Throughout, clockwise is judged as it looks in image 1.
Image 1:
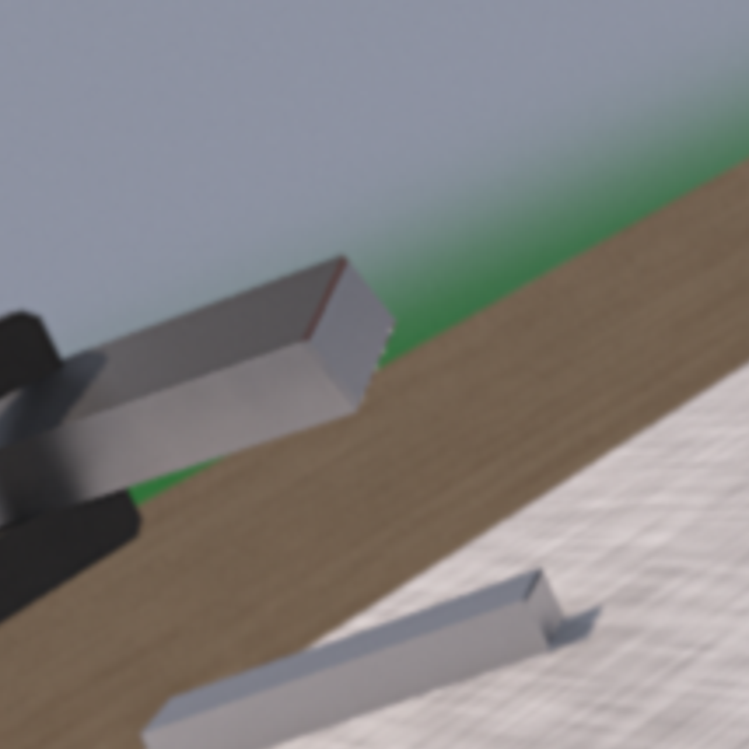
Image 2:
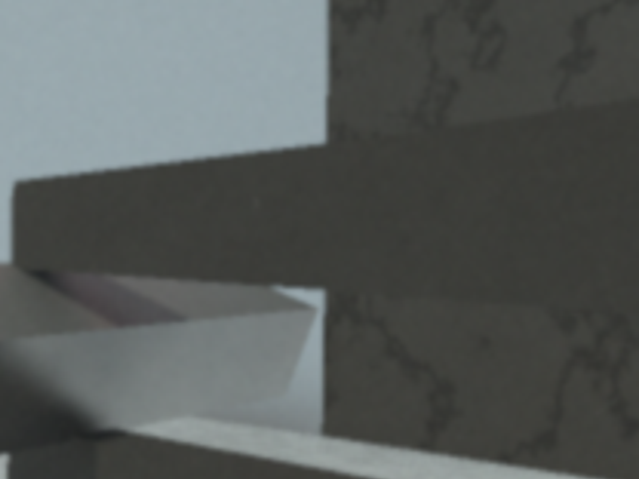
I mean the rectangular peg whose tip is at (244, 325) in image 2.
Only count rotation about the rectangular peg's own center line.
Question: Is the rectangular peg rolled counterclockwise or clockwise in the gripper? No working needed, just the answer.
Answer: Counterclockwise
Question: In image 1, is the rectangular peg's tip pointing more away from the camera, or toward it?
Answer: Toward
